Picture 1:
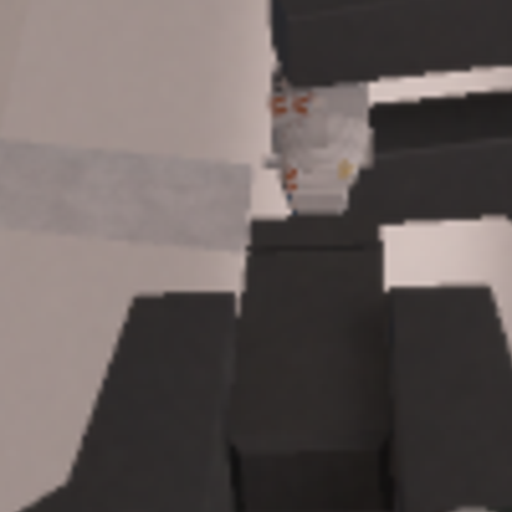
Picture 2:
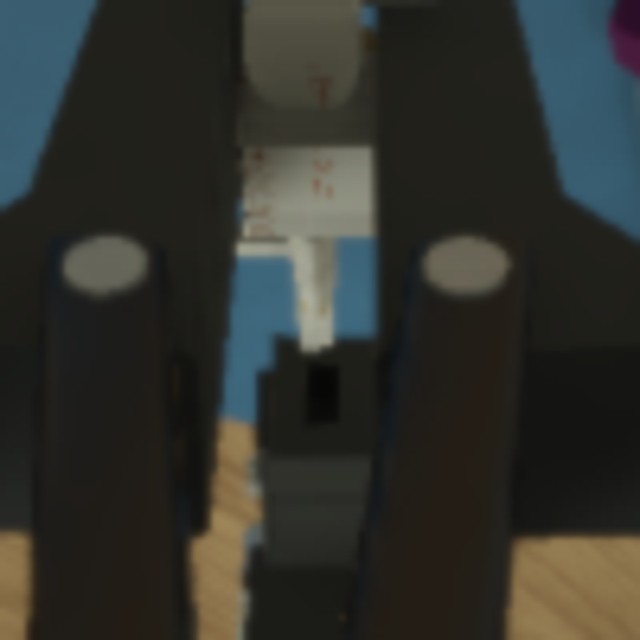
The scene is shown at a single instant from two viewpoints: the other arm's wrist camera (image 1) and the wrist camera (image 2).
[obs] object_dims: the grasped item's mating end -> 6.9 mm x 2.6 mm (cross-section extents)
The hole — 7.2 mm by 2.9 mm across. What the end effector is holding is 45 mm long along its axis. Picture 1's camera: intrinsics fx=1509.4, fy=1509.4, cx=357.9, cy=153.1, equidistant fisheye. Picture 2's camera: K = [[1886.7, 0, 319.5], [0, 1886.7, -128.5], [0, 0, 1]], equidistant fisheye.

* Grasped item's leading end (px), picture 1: (318, 203)
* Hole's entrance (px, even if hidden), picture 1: (317, 252)
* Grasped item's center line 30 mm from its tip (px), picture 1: (321, 93)
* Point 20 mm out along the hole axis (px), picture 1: (320, 166)
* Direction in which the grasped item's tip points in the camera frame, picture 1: [0.01, 0.44, -0.90]
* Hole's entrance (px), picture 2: (321, 393)
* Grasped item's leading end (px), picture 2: (317, 321)
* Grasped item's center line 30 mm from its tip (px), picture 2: (306, 71)
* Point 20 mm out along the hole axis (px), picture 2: (315, 251)
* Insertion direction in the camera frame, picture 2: [0.02, 0.77, 0.64]
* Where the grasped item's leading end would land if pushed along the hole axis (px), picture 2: (321, 392)
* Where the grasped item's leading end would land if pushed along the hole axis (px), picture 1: (316, 251)

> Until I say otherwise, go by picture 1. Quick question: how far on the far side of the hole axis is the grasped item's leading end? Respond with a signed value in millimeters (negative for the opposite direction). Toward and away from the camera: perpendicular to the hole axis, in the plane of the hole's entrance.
-0.1

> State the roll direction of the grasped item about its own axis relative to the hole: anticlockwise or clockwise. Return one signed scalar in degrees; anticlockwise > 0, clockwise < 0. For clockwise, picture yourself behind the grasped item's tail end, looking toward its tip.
0

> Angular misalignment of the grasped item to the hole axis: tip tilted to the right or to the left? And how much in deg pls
0°
